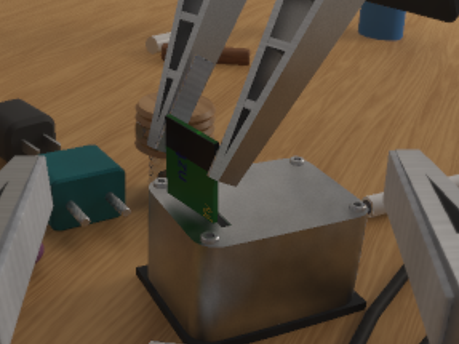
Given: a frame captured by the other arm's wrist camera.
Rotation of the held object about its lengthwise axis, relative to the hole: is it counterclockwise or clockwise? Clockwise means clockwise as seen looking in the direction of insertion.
Counterclockwise
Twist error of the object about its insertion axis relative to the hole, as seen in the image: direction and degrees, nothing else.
counterclockwise 18°
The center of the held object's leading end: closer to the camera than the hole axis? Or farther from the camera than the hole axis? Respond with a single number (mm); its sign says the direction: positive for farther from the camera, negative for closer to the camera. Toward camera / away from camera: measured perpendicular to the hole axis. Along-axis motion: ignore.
-1
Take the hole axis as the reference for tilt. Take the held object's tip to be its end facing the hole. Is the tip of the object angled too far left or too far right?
Too far right
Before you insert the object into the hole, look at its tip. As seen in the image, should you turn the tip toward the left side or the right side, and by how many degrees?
The left side, 2 degrees
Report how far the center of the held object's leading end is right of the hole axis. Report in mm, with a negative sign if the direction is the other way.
-6
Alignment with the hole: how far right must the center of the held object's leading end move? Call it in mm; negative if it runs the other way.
6
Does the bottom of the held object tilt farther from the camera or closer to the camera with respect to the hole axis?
Farther
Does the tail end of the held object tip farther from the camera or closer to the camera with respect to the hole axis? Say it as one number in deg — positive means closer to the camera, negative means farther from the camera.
9
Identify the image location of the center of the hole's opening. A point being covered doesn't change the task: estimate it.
(210, 209)
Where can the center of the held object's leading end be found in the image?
(191, 206)
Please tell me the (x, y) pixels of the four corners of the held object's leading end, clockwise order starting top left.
(167, 192), (171, 190), (217, 221), (213, 224)
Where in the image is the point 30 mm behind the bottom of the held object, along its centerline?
(191, 133)
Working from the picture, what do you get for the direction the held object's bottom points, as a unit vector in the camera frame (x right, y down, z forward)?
[-0.01, 0.83, 0.55]
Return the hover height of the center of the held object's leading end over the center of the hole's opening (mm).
1 mm
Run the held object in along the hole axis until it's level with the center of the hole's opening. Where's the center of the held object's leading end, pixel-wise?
(191, 210)
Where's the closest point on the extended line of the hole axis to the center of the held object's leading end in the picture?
(210, 205)
